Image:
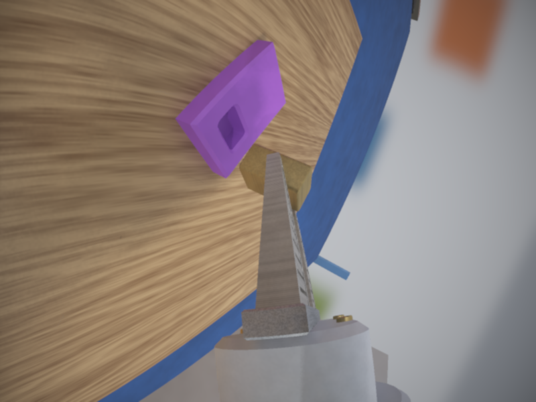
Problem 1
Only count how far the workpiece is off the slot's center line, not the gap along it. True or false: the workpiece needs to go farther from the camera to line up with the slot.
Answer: True
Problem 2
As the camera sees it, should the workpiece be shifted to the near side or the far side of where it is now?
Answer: the far side
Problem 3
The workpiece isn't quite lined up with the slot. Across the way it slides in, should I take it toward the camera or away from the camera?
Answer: away
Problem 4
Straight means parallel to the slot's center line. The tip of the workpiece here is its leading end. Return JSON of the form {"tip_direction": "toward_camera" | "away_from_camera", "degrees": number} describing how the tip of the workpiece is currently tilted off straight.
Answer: {"tip_direction": "toward_camera", "degrees": 6}
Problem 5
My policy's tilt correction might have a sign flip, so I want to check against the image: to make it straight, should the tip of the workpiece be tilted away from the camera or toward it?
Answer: The tip should be tilted away from the camera.
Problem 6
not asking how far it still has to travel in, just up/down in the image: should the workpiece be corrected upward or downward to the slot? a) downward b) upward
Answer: b
